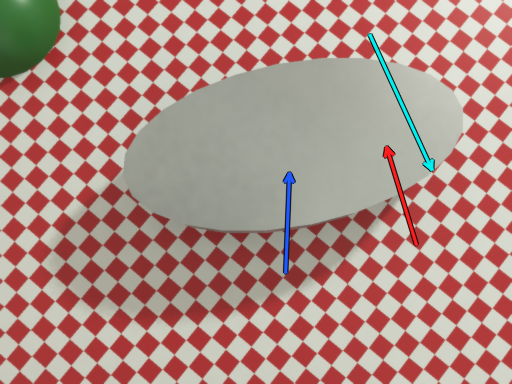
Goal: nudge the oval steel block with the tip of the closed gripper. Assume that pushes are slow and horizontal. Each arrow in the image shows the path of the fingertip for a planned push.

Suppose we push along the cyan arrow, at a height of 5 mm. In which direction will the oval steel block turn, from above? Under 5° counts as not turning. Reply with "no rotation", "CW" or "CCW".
CW
